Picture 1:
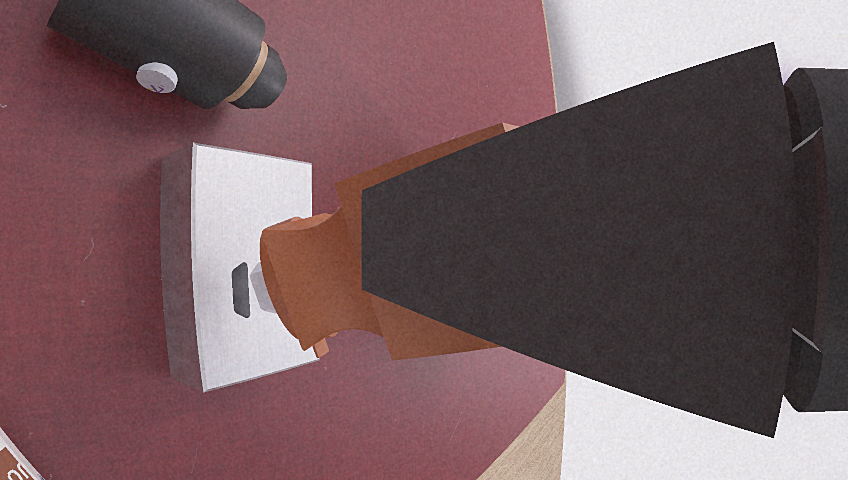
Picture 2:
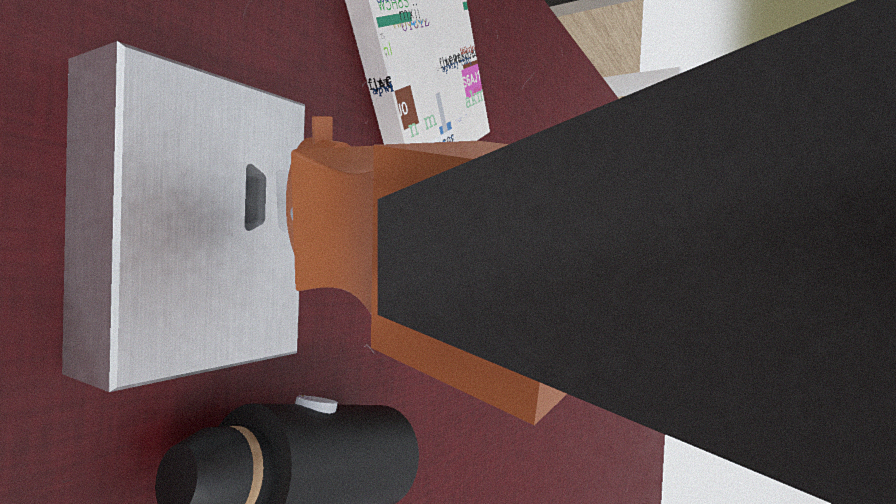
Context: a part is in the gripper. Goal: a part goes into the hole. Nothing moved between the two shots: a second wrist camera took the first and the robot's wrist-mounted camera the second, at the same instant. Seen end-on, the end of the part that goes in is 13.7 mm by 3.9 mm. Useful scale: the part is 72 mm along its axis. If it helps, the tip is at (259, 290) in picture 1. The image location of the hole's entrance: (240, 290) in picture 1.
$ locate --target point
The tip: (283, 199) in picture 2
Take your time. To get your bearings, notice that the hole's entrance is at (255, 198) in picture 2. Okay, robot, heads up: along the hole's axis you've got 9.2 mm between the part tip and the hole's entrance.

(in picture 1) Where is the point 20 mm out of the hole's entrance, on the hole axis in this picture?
(288, 293)
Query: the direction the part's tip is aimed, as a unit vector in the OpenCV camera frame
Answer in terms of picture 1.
[-0.87, 0.23, 0.44]
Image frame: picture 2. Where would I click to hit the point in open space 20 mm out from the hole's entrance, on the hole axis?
(317, 196)
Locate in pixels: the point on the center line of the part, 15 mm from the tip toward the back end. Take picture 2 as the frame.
(327, 211)
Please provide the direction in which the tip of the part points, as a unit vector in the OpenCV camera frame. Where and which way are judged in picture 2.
[-0.79, -0.23, 0.57]
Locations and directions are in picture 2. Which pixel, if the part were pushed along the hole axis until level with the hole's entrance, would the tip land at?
(257, 199)
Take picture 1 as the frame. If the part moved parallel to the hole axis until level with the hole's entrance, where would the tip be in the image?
(239, 289)
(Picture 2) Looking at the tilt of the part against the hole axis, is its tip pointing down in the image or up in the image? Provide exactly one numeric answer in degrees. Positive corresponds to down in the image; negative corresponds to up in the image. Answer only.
-10
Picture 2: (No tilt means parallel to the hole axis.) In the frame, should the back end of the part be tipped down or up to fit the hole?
up
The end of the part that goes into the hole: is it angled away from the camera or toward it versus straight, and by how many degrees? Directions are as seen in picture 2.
Away from the camera, 5°
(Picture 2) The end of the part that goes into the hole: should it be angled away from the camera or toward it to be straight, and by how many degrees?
Toward the camera, 5°
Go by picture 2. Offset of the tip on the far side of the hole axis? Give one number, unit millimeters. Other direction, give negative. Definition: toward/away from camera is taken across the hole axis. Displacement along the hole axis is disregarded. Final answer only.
+0.3
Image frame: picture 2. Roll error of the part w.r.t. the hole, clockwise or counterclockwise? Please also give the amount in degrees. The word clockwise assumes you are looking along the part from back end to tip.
13° counterclockwise
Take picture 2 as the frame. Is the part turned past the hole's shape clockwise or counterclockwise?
counterclockwise
